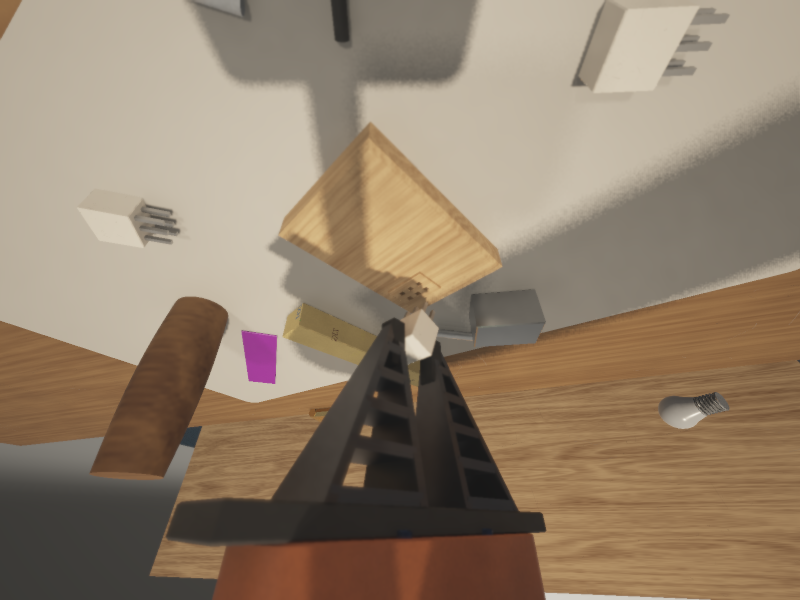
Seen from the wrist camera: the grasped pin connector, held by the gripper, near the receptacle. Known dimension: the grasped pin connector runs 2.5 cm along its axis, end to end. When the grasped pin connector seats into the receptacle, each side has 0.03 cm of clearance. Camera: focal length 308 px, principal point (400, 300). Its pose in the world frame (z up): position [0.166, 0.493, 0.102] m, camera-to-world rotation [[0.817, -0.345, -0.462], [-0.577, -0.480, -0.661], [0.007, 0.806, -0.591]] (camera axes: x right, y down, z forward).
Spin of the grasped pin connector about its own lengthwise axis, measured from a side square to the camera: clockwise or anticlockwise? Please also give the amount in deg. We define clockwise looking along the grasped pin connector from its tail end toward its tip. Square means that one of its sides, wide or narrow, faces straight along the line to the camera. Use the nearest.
34 degrees clockwise

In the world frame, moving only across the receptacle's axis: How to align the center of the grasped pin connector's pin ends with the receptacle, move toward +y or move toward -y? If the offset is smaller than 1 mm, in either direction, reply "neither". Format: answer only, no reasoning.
neither

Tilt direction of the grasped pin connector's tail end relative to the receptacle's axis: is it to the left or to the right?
Left

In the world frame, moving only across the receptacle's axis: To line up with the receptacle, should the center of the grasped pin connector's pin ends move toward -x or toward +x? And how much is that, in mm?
3.0 mm -x

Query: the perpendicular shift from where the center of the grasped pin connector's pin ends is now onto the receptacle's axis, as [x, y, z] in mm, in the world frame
[-3.0, -0.5, 0.0]

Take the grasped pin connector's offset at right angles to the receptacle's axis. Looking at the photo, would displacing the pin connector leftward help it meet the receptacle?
Yes

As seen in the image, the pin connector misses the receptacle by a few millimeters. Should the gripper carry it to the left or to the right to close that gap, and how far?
To the left, 2.3 mm

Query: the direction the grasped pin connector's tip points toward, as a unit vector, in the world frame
[0.06, -0.40, -0.91]

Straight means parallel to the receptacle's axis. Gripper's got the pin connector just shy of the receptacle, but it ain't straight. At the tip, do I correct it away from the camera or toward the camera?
Toward

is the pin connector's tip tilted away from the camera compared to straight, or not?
yes

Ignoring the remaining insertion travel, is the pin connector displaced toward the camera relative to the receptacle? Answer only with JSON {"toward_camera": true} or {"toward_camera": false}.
{"toward_camera": true}

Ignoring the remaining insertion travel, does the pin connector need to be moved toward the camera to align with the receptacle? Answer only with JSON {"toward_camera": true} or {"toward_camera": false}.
{"toward_camera": false}
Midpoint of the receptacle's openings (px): (414, 291)
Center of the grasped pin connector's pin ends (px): (420, 312)
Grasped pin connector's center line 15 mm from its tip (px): (411, 334)
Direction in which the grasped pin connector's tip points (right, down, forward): [0.28, -0.57, 0.78]
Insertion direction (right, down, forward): [-0.01, -0.81, 0.59]
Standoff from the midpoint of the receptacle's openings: 13.0 mm
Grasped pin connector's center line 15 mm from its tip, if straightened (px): (422, 342)
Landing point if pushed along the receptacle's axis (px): (419, 288)
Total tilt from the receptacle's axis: 24 degrees
